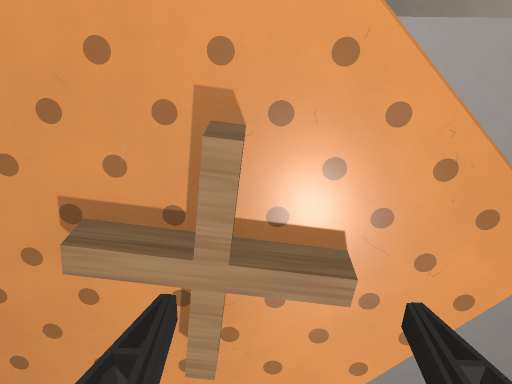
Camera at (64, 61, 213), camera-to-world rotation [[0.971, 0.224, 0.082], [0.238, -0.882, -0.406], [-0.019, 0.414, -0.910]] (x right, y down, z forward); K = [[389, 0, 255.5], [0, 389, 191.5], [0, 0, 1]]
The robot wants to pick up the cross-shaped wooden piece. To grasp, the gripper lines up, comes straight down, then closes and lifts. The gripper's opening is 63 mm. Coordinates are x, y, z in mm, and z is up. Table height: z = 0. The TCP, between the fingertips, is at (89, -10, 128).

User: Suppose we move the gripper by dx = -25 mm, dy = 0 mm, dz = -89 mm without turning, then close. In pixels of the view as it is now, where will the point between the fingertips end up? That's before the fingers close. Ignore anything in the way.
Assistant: (228, 173)

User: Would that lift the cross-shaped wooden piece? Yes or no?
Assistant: No

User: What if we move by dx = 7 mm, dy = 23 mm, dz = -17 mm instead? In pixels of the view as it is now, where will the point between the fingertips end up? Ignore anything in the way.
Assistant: (331, 214)

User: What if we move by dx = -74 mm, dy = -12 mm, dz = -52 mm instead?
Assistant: (93, 206)

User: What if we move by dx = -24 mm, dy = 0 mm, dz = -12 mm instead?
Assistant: (210, 267)

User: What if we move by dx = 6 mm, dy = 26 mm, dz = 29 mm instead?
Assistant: (371, 319)
